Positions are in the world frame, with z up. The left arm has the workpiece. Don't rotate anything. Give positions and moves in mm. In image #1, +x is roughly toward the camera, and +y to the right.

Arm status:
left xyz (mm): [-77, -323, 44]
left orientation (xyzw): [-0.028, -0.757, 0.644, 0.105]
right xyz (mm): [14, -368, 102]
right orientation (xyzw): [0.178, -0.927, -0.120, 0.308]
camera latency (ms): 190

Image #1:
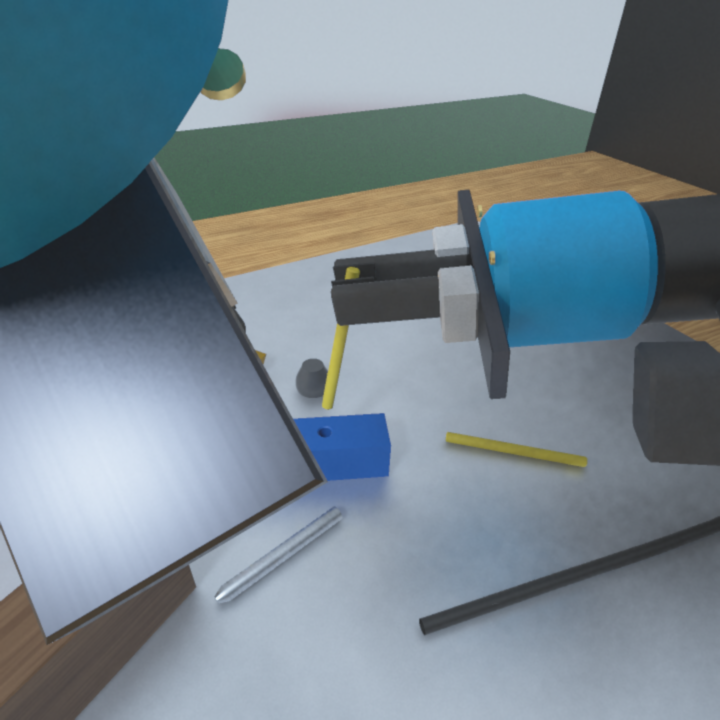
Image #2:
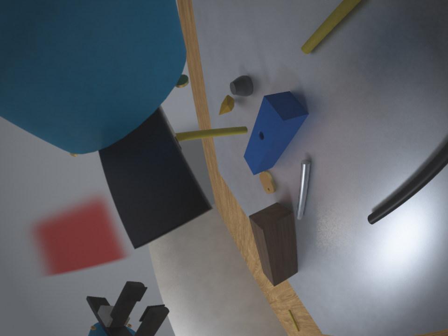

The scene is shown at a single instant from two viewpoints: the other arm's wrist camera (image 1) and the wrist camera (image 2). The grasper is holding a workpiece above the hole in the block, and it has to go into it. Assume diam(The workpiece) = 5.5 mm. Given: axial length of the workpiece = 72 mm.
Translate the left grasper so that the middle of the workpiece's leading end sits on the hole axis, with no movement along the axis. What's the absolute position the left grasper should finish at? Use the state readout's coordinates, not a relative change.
[-70, -325, 44]
